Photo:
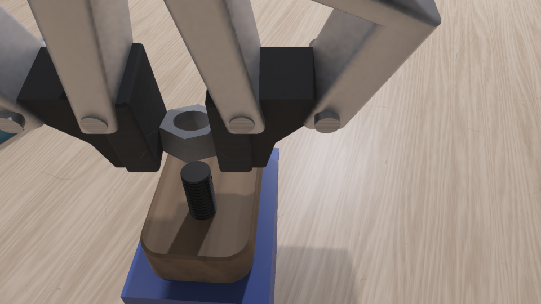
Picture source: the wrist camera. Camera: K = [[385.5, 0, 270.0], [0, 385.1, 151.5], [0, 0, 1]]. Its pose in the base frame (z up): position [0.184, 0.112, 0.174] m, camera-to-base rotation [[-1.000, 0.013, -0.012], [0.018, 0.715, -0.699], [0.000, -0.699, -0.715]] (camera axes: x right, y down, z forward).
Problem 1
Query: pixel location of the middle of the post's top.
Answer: (195, 171)

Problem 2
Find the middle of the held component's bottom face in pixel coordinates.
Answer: (194, 144)

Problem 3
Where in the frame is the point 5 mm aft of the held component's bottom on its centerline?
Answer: (192, 127)

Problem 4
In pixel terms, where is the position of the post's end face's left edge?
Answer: (180, 174)

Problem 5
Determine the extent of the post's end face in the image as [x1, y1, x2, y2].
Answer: [180, 160, 210, 182]

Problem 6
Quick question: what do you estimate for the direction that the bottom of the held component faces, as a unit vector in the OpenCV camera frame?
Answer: [-0.05, 0.79, 0.61]

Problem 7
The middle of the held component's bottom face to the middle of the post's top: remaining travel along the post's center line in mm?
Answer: 10 mm

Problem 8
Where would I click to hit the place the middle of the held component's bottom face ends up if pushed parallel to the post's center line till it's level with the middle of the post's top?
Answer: (199, 172)

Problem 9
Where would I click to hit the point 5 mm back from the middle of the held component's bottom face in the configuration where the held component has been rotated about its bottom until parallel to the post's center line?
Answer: (190, 128)

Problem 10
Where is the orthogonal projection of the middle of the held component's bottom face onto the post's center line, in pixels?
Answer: (189, 143)

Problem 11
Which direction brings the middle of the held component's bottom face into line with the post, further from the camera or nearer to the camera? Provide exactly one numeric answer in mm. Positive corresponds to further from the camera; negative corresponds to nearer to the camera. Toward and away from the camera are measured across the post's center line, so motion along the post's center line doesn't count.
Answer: 1

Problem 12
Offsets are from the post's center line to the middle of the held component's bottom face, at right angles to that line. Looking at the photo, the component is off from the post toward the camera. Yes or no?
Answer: Yes

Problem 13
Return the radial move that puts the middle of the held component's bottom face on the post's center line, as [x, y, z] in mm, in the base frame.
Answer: [1.1, -0.5, 0.0]

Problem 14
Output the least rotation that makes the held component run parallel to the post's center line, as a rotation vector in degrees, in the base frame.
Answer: [-8, 3, 0]

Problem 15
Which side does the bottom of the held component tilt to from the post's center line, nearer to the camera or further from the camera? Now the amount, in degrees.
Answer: 7° nearer

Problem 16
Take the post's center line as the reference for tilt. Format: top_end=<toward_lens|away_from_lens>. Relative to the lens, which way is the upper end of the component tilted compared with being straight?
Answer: top_end=away_from_lens

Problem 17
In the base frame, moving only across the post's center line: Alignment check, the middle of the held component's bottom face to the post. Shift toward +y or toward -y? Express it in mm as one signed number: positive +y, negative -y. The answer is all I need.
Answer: 0

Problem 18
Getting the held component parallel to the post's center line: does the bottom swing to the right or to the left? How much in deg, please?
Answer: 5° right

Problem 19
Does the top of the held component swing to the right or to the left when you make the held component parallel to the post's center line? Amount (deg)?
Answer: 5° left

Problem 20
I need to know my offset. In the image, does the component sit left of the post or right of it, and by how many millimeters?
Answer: Right of it, 1 mm

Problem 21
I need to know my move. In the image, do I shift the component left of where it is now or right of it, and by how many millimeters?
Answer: Left of it, 1 mm
